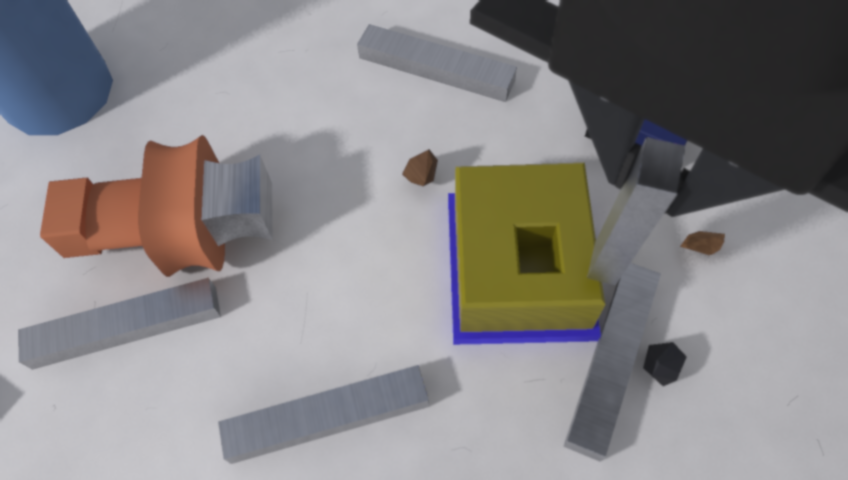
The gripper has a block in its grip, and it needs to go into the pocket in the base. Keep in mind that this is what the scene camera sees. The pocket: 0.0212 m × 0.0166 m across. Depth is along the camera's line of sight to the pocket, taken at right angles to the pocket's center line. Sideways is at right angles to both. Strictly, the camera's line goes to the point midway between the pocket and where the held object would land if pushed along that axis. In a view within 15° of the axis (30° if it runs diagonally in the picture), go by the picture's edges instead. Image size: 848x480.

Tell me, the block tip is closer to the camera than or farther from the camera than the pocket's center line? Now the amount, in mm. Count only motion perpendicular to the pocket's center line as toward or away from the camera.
0.7 mm closer
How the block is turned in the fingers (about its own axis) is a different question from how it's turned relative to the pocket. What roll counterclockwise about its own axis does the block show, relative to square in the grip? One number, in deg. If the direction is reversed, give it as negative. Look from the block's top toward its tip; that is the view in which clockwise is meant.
19
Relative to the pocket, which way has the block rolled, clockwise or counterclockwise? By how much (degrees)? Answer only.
18 deg clockwise
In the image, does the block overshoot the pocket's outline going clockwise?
Yes.
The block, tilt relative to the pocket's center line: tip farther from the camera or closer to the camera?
Farther
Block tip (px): (605, 263)
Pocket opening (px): (538, 248)
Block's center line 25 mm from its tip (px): (618, 240)
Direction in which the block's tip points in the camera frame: [0.07, 0.35, 0.93]
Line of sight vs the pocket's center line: 28 deg
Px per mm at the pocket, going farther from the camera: 2.2
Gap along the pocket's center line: 7.3 mm
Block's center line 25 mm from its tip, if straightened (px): (619, 233)
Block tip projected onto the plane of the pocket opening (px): (601, 271)
